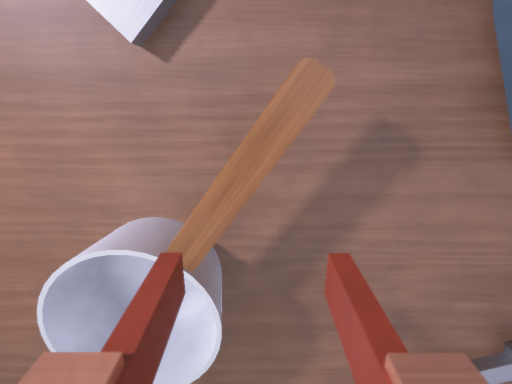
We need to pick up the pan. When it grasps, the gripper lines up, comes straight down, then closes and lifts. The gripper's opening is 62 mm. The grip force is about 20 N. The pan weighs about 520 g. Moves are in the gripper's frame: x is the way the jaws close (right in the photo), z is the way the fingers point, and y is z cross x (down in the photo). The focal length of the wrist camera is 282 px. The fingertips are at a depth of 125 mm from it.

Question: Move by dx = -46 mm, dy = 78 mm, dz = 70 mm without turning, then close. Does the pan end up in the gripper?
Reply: Yes

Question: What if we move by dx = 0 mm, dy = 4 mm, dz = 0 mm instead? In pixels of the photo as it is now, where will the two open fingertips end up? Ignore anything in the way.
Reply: [185, 279] and [324, 279]

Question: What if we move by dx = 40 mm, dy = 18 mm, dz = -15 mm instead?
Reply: [277, 329] and [427, 330]

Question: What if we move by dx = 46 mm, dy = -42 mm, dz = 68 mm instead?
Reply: [279, 149] and [378, 150]

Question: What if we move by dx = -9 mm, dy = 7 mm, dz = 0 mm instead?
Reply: [166, 283] and [304, 284]

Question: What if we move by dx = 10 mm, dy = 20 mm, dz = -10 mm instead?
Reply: [205, 324] and [350, 324]

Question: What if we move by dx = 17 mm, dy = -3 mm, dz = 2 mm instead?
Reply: [224, 261] and [363, 262]

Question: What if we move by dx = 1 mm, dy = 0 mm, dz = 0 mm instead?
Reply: [187, 270] and [327, 270]
